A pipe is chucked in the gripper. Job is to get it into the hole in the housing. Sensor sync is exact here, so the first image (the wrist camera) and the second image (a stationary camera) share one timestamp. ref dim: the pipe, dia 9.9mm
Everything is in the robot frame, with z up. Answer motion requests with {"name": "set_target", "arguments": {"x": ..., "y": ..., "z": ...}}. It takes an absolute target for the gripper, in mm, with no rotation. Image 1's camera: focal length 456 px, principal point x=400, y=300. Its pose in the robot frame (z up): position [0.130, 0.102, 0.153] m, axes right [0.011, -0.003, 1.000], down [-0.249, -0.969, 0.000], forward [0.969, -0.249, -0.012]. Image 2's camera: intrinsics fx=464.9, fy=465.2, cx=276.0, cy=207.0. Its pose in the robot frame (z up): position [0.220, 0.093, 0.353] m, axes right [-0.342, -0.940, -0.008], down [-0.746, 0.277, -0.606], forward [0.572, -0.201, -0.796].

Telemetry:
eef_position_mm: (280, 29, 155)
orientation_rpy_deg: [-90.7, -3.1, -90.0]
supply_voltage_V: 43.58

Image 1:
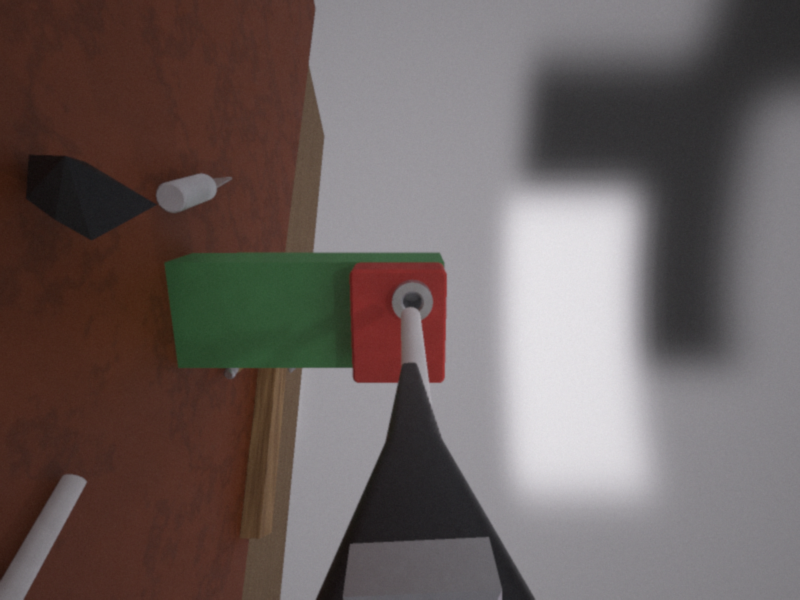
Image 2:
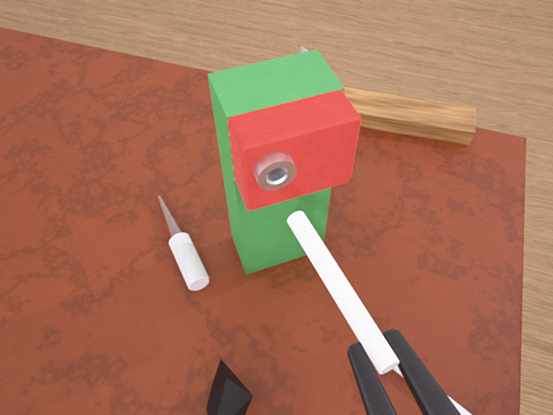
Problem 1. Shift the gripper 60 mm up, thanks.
{"name": "set_target", "arguments": {"x": 280, "y": 29, "z": 215}}

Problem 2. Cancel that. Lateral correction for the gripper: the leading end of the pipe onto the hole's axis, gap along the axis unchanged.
{"name": "set_target", "arguments": {"x": 280, "y": 29, "z": 156}}
